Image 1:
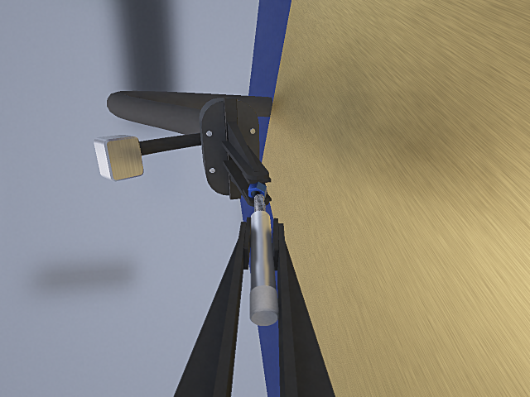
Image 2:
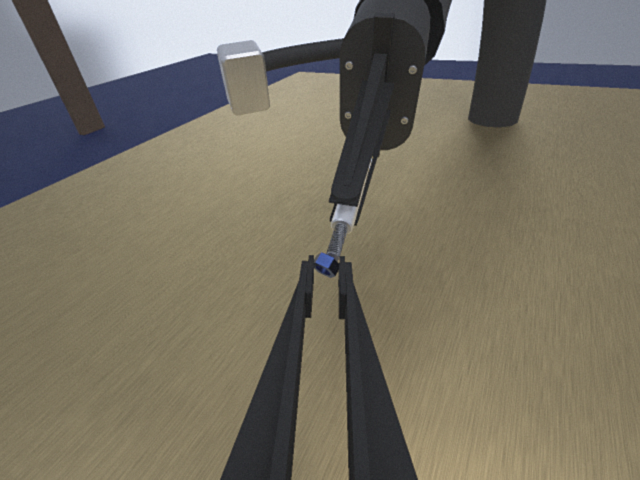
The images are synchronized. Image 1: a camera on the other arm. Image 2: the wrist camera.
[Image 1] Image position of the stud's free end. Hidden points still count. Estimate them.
(259, 198)

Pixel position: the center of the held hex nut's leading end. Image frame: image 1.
(256, 194)

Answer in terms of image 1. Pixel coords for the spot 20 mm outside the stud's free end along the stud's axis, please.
(258, 180)

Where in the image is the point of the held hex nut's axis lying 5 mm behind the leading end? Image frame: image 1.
(258, 188)

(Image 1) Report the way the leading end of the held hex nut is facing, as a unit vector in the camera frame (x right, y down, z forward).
[-0.22, 0.74, -0.63]

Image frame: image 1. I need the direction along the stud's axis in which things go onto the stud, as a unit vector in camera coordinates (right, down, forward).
[0.04, 0.57, -0.82]

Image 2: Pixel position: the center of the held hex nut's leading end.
(329, 259)

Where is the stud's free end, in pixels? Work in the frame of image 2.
(332, 257)

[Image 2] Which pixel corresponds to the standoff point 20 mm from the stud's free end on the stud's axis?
(320, 298)

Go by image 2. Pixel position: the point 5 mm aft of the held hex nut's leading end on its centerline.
(323, 270)

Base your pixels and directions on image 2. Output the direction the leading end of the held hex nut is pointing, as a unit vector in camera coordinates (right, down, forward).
[0.48, -0.79, 0.38]

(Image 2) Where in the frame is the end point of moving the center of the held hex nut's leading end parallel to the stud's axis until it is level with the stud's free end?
(330, 254)

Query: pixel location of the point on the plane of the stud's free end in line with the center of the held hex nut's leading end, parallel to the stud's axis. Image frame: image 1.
(256, 197)

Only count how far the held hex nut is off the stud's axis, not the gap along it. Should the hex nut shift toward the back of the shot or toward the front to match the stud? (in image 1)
Toward the back

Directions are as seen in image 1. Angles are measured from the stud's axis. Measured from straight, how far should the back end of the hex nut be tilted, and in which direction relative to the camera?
15°, away from the camera

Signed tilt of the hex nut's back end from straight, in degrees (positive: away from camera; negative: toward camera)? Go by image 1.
-15°

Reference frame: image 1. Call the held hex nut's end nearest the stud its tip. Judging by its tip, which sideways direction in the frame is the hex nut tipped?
Left

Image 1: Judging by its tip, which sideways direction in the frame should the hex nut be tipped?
Right
